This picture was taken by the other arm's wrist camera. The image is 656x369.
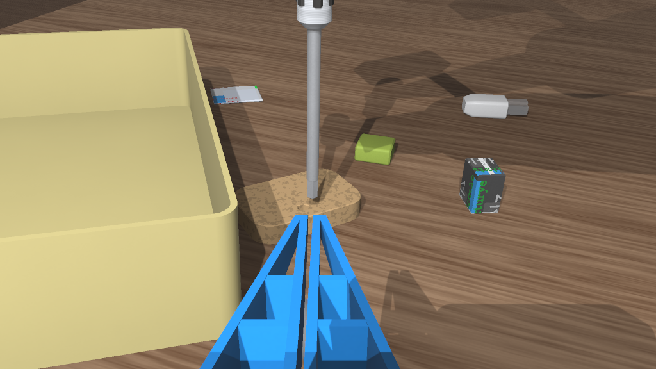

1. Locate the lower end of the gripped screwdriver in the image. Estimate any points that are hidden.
(312, 196)
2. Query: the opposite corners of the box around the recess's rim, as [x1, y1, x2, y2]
[297, 204, 308, 210]
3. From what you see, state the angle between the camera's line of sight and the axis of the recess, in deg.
57.9
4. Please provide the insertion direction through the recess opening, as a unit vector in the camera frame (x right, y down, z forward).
[-0.04, 0.87, 0.50]
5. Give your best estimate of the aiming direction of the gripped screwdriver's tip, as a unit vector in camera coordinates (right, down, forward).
[-0.02, 0.87, 0.50]
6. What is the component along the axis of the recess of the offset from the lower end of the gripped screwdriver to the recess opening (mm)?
7.6
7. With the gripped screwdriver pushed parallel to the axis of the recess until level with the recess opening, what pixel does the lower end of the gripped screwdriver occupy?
(311, 209)
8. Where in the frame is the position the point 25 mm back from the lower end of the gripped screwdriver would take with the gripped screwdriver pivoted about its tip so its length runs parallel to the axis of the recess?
(313, 150)
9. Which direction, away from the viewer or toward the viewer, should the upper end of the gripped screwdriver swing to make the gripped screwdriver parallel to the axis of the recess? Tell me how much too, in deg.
0.3° toward
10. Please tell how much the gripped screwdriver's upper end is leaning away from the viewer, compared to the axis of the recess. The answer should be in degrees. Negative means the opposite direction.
0.3
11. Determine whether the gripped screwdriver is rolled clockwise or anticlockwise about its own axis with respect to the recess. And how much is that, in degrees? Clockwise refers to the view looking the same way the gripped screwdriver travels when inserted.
Can't tell exactly from this view: probably between 18.0° clockwise and 20.0° anticlockwise. I'd look again from closer, or from another side.
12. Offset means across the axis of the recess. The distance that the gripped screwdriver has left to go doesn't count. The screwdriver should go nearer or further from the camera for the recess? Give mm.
Further, 1.7 mm.
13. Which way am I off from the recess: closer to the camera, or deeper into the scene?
Closer to the camera.
